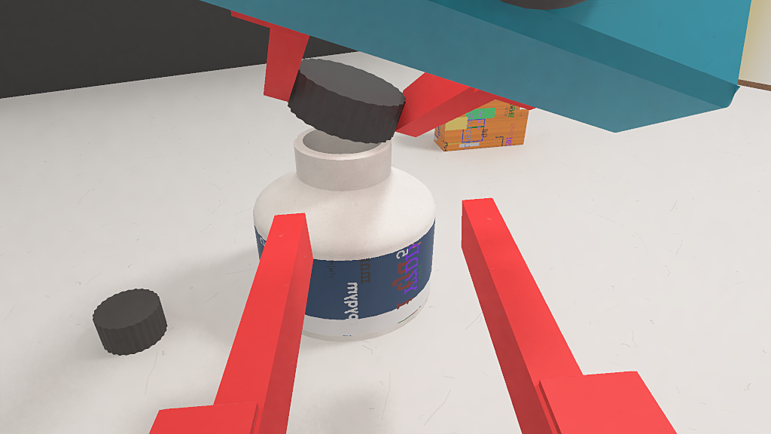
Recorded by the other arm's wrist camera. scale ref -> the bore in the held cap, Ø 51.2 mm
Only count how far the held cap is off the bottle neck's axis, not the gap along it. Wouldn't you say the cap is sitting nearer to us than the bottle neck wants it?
No
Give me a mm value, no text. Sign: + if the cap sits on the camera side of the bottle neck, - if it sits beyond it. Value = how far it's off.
-5
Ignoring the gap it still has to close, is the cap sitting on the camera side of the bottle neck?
No
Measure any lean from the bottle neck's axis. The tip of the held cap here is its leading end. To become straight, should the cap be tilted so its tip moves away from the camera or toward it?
It should be tilted so its tip moves toward the camera.
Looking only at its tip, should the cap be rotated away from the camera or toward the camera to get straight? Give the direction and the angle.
Toward the camera, 2°
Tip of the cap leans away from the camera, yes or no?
Yes
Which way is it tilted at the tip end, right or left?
left
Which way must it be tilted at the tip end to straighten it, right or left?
right
